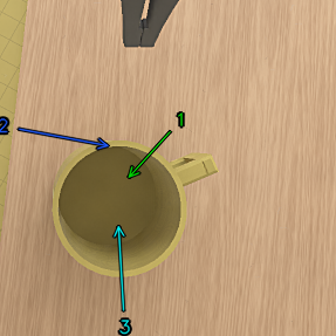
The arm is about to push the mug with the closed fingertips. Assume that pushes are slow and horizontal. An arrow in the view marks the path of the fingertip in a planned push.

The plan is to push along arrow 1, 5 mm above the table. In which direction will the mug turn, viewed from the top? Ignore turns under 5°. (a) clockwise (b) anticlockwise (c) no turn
c
